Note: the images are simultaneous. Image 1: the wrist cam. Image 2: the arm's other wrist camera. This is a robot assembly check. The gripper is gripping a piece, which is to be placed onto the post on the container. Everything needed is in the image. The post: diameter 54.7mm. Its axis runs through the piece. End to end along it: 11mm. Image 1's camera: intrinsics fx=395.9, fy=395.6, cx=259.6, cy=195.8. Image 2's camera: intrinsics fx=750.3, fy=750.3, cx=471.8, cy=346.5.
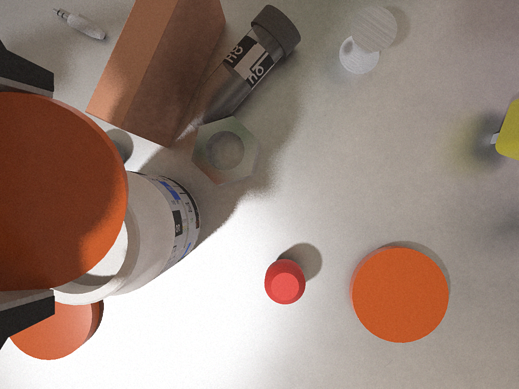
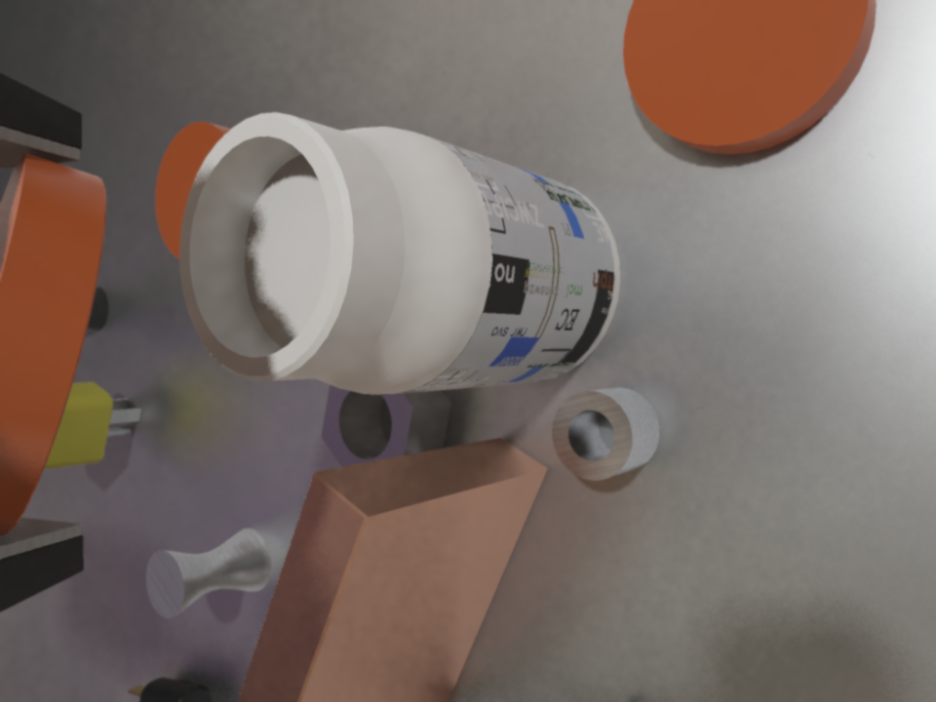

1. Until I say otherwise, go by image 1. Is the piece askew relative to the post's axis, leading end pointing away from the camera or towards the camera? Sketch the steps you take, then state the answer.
Leading end at [29, 189]
10 mm back along its center line: [19, 197]
If it were straight, that would be at [8, 189]
The difference has a component of 8.4 px towards the camera
At about 3.29 px/mm, that's 8.4 / 3.29 = 2.6 mm
Its back end leans asin(2.6 / 10) = 15° that way, so its leading end points away from the camera
=> away

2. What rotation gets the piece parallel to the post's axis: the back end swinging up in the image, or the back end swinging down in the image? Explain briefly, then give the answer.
Leading end at [29, 189]
10 mm back along its center line: [19, 197]
If it were straight, that would be at [8, 189]
The difference has a component of 8.8 px down in the image
At about 3.39 px/mm, that's 8.8 / 3.39 = 2.6 mm
Its back end leans asin(2.6 / 10) = 15° that way, so its leading end points up in the image
=> up

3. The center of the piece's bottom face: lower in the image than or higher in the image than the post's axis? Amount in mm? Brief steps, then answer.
Leading end at [29, 189], post at [74, 240]
Gap along the axis ≈ 37.9 mm
Pushed straight on, it lands at [86, 190]
Its miss has a component of 48.0 px up in the image
Scale that way ≈ 2.4 px/mm
Offset = 48.0 / 2.4 = 20.0 mm
=> 20.0 mm higher

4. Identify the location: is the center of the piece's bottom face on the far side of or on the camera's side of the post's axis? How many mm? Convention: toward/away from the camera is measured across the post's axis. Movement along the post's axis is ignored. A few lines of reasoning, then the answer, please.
Image 1: leading end at [29, 189], post at [74, 240]
Image 2: leading end at [47, 350], post at [253, 247]
Let g be the gap along the axis, d the offset away from image 1's camera, and s the offset downward in image 1
s ≈ -20.0 mm
In image 1 it looks 9.5 mm out along the axis: 0.47 g + 0.87 d + 0.1 s = 9.5
In image 2 it looks 31.3 mm out along the axis: 0.79 g - 0.59 d + 0.16 s = 31.3
Solving: g = 38.2 mm, d = -7.4 mm
=> 7.4 mm to the camera's side
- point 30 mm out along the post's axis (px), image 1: [29, 250]
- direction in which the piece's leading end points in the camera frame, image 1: [-0.24, -0.24, 0.94]
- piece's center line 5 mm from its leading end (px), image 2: [13, 343]
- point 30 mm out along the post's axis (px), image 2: [109, 229]
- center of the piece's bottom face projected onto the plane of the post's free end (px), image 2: [238, 348]

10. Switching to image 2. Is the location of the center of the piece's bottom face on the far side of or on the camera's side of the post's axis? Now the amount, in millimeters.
3.7 mm to the far side

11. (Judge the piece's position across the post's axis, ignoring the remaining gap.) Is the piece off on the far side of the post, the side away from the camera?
Yes
